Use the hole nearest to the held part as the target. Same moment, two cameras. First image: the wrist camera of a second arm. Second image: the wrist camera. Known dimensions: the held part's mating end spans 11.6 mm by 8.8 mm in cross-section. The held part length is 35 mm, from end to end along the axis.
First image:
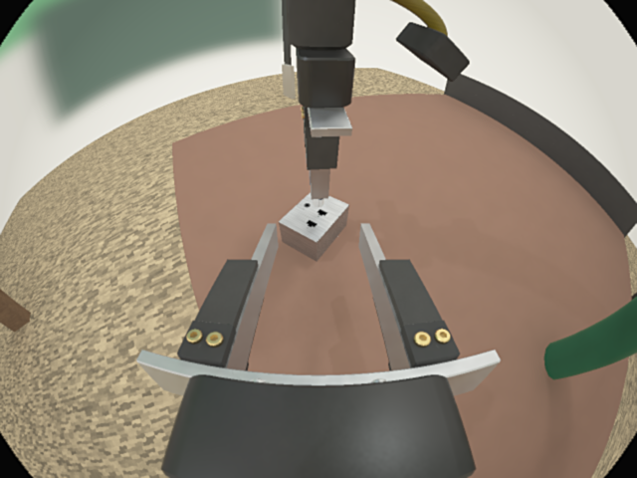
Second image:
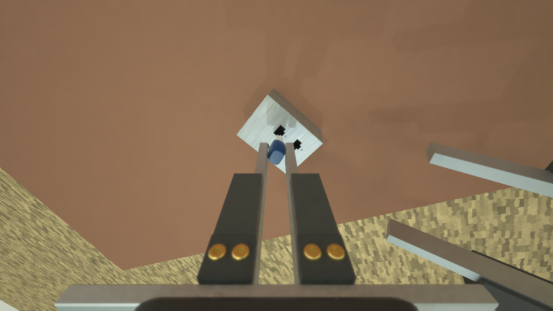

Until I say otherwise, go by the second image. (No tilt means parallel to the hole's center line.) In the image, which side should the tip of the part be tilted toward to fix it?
Right
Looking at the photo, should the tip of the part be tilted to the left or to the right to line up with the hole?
To the right.
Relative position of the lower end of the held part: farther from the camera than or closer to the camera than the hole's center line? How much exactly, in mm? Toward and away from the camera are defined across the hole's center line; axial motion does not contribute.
Farther, 5.2 mm
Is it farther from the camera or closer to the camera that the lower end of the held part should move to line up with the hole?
Closer
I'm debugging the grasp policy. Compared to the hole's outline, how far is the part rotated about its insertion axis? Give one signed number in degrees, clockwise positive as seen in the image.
-10°
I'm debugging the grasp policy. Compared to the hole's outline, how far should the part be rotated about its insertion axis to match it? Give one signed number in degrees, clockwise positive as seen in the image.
10°
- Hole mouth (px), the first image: (322, 212)
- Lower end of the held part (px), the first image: (318, 204)
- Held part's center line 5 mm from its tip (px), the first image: (318, 201)
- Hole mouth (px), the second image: (279, 131)
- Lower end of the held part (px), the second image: (277, 141)
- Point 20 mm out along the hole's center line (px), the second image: (276, 138)
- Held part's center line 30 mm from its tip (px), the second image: (276, 155)
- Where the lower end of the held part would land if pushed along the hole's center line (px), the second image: (278, 136)
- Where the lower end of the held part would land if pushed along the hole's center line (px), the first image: (317, 212)
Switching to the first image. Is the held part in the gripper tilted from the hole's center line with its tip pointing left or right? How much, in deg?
Hard to tell from this view: somewhere between 18° left and 12° right. I'd look again from closer, or from another side.
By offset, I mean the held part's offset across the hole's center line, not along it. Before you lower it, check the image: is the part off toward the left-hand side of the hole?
Yes
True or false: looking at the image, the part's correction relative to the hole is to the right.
True
